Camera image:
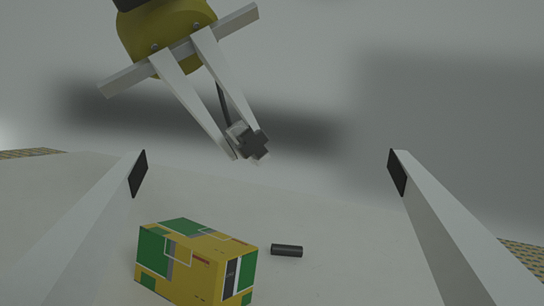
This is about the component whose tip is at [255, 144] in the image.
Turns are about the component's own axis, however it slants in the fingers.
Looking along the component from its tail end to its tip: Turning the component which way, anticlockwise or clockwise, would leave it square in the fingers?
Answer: Anticlockwise
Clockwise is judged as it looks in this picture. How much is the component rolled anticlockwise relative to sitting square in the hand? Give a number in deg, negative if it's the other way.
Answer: +9
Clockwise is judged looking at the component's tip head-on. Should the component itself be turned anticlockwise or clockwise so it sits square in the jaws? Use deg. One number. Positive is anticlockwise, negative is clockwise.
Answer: -9
